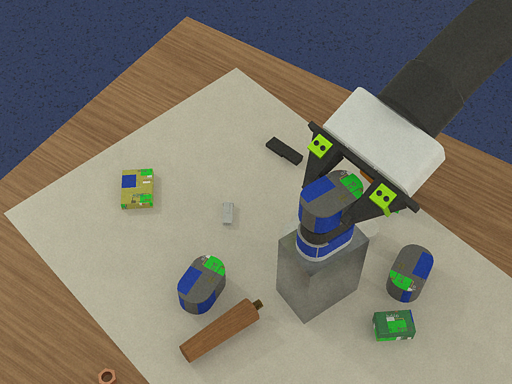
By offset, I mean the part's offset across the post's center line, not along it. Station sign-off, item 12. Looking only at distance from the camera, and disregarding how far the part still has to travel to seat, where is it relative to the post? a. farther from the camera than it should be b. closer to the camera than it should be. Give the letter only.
b
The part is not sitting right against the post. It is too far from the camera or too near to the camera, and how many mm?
Too near to the camera, by 2 mm.
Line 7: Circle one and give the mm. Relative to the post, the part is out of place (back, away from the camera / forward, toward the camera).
Forward, toward the camera, 2 mm
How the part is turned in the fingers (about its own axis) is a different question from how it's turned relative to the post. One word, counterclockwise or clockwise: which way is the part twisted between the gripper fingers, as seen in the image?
clockwise
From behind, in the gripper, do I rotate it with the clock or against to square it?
against
